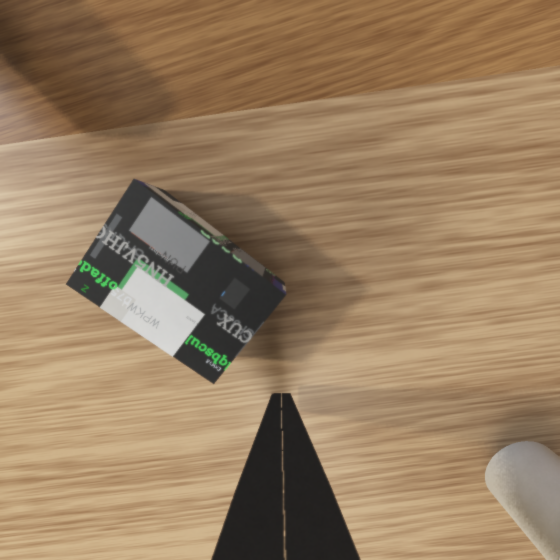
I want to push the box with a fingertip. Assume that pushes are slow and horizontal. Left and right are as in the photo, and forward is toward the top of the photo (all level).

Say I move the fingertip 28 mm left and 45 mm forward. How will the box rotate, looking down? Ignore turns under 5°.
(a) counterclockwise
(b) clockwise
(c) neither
c
